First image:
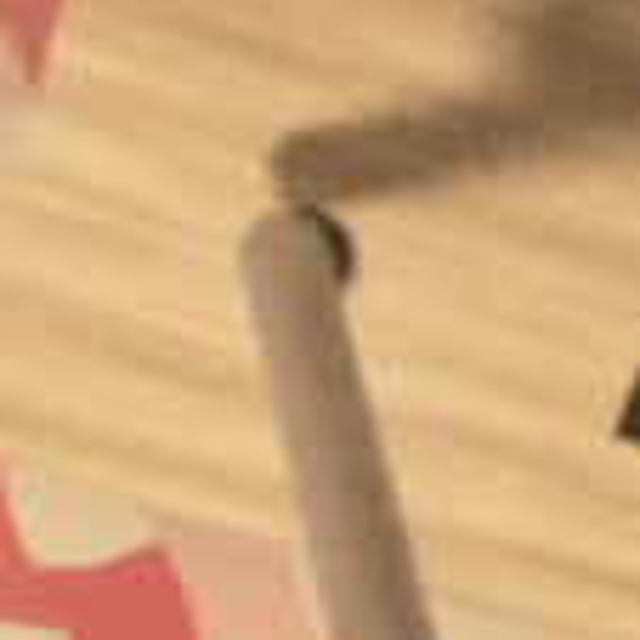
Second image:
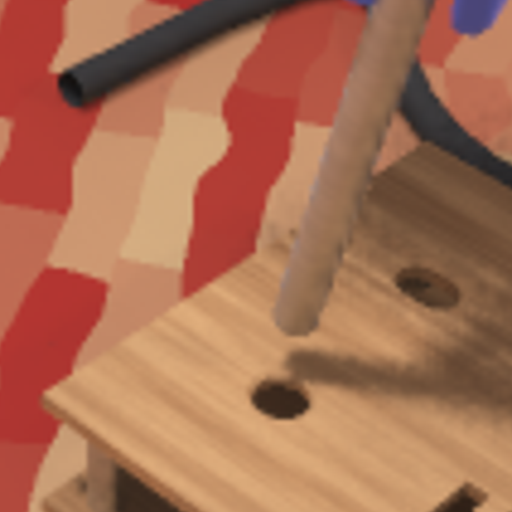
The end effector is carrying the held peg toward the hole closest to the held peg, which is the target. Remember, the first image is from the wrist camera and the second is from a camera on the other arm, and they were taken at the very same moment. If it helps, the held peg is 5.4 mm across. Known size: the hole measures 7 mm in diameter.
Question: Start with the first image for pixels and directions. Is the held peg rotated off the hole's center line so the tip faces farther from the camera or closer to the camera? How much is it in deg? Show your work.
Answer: Tip at (280, 243)
30 mm back along its center line: (355, 532)
If it were straight, that would be at (246, 440)
The difference has a component of 81.3 px farther from the camera
At about 17.65 px/mm, that's 81.3 / 17.65 = 4.6 mm
Its tail end leans asin(4.6 / 30) = 9° that way, so its tip points closer to the camera
Final answer: 9 degrees closer
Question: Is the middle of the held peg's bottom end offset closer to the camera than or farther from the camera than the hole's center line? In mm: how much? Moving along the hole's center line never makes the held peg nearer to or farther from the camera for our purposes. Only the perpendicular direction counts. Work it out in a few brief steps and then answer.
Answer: The first image: tip at (280, 243), hole at (301, 261)
The second image: tip at (294, 320), hole at (282, 394)
Let g be the gap along the axis, d the offset away from the first image's camera, and s the offset to the right in the first image
s ≈ -1.5 mm
In the first image it looks -0.8 mm out along the axis: 0.34 g + 0.94 d + 0.01 s = -0.8
In the second image it looks 8.3 mm out along the axis: 0.73 g - 0.61 d - 0.31 s = 8.3
Solving: g = 7.7 mm, d = -3.6 mm
Final answer: 3.6 mm closer
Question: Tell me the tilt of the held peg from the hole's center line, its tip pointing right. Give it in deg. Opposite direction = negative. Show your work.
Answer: Tip at (280, 243)
30 mm back along its center line: (355, 532)
If it were straight, that would be at (246, 440)
The difference has a component of 123.1 px right
At about 19.37 px/mm, that's 123.1 / 19.37 = 6.4 mm
Its tail end leans asin(6.4 / 30) = 12° that way, so its tip points left
Final answer: -12
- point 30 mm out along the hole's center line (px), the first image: (273, 449)
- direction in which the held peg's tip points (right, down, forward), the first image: [-0.18, -0.65, 0.74]
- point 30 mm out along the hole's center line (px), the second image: (308, 182)
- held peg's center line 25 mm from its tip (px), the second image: (341, 183)
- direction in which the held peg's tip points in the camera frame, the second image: [-0.16, 0.52, 0.84]
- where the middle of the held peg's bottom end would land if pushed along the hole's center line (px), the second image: (288, 371)
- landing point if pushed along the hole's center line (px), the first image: (287, 203)
